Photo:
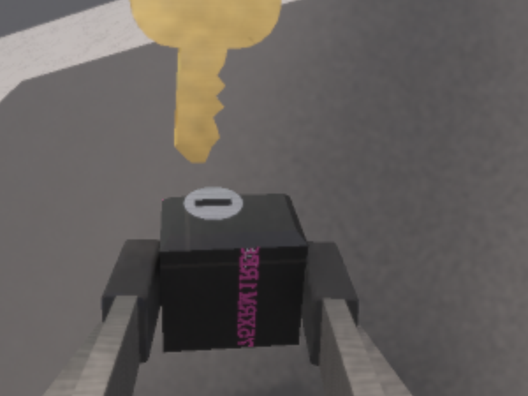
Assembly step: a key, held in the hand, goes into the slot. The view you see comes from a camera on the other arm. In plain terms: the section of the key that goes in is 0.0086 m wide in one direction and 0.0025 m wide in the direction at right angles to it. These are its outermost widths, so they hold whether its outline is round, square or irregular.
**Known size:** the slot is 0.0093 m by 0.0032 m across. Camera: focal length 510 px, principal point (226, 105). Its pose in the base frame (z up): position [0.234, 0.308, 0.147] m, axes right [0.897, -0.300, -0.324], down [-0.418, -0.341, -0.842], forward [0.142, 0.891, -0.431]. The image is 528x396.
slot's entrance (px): (213, 202)
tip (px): (197, 160)
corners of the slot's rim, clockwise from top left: (194, 199), (231, 198), (232, 205), (194, 206)
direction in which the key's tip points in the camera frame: [-0.07, 0.95, 0.30]
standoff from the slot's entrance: 25 mm
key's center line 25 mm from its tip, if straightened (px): (196, 30)
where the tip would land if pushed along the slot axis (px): (197, 265)
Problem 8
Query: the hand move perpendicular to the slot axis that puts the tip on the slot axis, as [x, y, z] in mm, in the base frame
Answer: [9.4, 21.8, -2.9]
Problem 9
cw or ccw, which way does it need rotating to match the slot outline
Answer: cw
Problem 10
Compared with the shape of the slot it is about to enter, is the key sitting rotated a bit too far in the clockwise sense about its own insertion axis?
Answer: No
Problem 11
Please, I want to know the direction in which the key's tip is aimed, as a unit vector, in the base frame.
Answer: [-0.42, -0.03, -0.91]
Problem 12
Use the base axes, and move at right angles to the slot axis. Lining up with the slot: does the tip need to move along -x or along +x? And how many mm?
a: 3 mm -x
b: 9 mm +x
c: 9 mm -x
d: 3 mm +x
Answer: b
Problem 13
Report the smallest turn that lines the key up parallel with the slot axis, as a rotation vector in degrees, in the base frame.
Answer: [3, -4, -1]
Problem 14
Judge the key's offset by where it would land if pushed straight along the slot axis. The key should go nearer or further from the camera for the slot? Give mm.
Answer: Further, 24 mm.
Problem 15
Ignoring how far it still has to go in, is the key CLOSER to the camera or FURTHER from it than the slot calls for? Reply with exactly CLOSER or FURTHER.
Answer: CLOSER
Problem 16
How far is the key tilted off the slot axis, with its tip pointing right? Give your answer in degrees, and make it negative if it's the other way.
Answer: -3.2
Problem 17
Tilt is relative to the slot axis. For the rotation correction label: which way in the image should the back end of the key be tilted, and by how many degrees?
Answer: Left, 3.2°
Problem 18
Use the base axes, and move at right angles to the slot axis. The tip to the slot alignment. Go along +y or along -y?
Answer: +y
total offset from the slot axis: 24 mm
